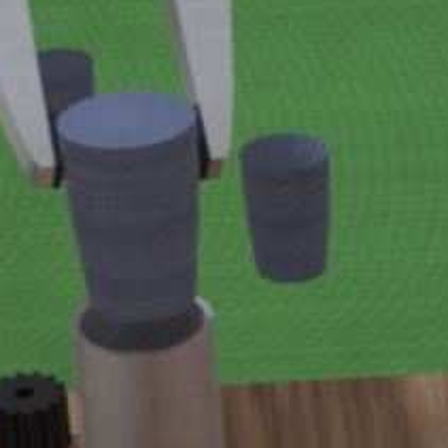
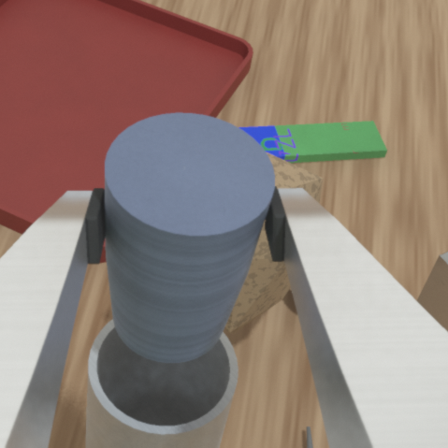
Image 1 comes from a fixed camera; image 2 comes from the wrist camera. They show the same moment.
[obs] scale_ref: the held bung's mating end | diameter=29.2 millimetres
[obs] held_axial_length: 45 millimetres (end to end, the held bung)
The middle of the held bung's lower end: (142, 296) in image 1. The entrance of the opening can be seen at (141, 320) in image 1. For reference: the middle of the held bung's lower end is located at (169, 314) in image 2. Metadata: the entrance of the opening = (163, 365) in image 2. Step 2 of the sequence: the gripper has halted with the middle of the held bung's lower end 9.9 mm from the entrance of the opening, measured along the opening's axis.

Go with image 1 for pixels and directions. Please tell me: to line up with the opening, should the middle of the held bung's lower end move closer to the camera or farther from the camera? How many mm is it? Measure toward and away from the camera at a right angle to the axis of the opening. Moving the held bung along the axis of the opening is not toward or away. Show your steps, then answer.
Image 1: bottom at (142, 296), opening at (141, 320)
Image 2: bottom at (169, 314), opening at (163, 365)
Let g be the gap along the axis, d the offset away from image 1's camera, and s the offset to the right in image 1
s ≈ 0.7 mm
In image 1 it looks 5.5 mm out along the axis: 0.87 g + 0.49 d = 5.5
In image 2 it looks 10.9 mm out along the axis: 0.53 g - 0.85 d + 0.02 s = 10.9
Solving: g = 10.0 mm, d = -6.6 mm
Answer: farther, 6.6 mm
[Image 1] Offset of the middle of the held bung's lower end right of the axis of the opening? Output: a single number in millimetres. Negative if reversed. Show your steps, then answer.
Bottom at (142, 296), opening at (141, 320)
Gap along the axis ≈ 9.9 mm
Pushed straight in, it lands at (146, 333)
Its miss has a component of 3.1 px right
Scale that way ≈ 4.33 px/mm
Offset = 3.1 / 4.33 = 0.7 mm
Answer: +0.7
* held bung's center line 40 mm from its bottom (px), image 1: (128, 139)
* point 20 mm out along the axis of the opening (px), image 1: (134, 244)
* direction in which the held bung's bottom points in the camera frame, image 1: [0.13, 0.91, 0.38]
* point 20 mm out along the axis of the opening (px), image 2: (171, 312)
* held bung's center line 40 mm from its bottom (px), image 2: (187, 189)
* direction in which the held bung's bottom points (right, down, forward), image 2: [-0.12, 0.68, 0.72]
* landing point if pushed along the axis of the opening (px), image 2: (165, 339)
